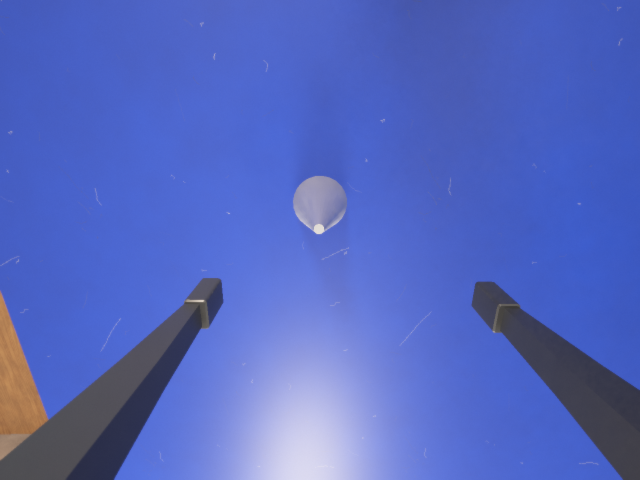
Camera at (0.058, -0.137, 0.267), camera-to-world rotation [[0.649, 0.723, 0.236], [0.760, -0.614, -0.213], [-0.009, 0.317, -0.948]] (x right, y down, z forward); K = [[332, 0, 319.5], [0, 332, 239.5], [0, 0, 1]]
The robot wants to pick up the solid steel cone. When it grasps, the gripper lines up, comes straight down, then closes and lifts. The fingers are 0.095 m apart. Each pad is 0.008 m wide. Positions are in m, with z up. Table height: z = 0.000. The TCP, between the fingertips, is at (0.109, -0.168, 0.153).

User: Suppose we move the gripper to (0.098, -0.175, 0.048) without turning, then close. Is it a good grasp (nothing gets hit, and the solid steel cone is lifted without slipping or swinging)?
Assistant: Yes

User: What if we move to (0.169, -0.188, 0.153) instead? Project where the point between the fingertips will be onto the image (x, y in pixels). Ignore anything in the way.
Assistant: (398, 413)

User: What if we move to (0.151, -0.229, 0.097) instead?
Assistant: (306, 354)

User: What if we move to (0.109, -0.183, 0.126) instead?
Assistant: (317, 285)

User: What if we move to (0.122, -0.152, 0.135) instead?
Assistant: (392, 270)
